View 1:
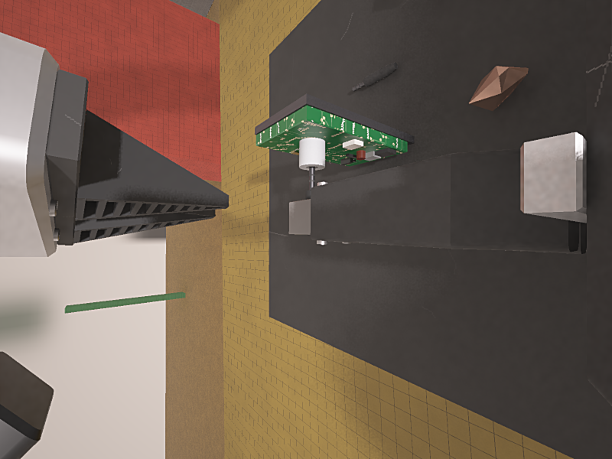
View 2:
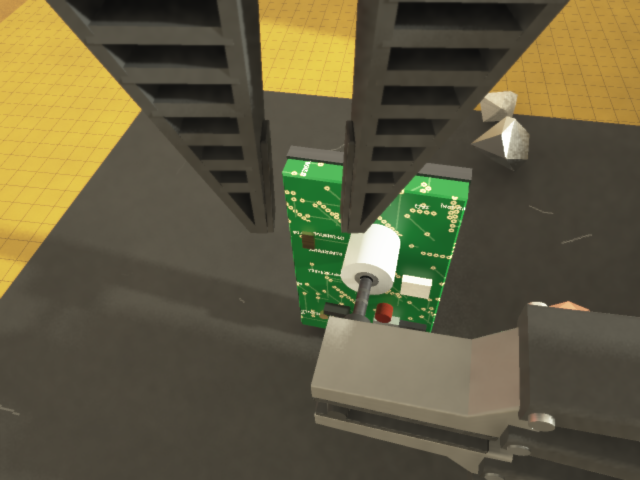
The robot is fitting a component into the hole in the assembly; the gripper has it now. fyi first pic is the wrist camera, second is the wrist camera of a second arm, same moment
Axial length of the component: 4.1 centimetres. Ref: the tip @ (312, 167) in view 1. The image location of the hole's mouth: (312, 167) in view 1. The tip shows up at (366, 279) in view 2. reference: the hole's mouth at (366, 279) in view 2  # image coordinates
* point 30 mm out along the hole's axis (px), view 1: (311, 217)
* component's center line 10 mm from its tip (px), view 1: (311, 184)
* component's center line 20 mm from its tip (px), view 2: (353, 340)
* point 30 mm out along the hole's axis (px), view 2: (345, 374)
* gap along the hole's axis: 0.2 mm
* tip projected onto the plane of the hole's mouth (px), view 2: (366, 279)
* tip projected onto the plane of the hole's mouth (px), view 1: (312, 167)
